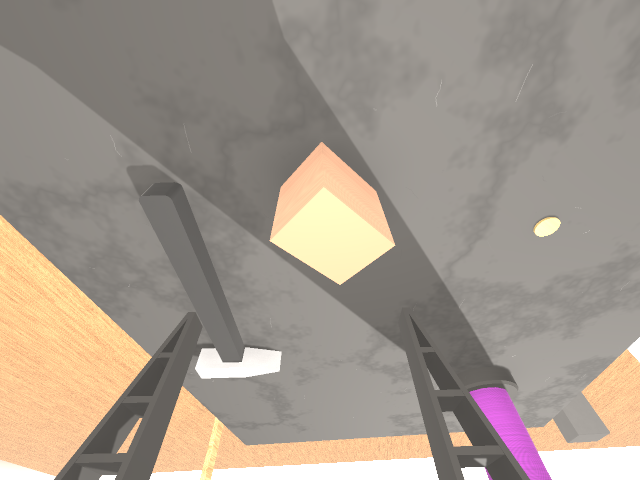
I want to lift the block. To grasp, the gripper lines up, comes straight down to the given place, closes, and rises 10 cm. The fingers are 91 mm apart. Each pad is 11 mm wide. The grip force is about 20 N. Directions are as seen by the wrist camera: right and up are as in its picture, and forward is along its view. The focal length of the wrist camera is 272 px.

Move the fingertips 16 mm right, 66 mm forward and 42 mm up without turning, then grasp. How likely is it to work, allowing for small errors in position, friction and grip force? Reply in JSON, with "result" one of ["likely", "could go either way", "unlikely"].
{"result": "unlikely"}

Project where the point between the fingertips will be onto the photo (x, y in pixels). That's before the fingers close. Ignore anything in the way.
(329, 229)

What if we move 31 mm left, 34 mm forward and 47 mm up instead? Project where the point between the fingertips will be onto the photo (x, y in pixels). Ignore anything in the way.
(251, 219)

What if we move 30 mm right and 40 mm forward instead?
(355, 298)

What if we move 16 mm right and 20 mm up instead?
(334, 272)

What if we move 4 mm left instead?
(290, 317)

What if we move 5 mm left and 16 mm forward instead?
(291, 308)

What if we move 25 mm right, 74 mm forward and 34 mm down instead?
(341, 336)

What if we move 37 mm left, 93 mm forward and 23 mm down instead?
(261, 313)

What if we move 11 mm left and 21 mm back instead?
(265, 333)
